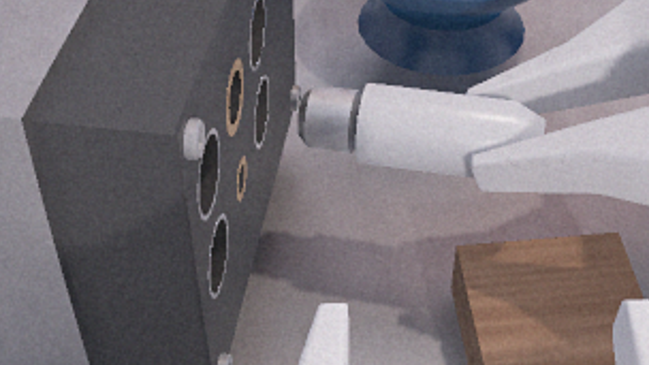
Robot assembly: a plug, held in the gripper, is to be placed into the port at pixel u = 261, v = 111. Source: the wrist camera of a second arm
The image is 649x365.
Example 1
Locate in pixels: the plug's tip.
(303, 115)
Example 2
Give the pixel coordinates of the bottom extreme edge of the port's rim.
(258, 144)
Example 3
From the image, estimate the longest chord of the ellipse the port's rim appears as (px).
66
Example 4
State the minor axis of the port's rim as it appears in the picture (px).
12
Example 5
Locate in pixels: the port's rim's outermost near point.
(255, 111)
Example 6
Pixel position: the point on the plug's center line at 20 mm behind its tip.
(390, 126)
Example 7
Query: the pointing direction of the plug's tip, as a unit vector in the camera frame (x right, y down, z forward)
[-0.98, -0.13, 0.16]
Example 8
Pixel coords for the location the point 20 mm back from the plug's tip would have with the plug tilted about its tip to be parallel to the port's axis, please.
(391, 123)
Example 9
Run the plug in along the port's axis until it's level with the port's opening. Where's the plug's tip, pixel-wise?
(267, 111)
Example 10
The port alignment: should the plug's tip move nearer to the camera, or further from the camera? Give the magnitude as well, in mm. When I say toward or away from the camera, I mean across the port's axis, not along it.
Unclear from this view: probably between 10.0 mm nearer and 1.0 mm further. I'd look again from closer, or from another side.
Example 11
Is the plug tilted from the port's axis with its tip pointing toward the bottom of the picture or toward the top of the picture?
Up
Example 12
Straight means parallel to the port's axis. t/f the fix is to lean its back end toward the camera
false
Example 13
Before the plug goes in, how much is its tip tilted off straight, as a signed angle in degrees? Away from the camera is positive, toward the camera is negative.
+5°
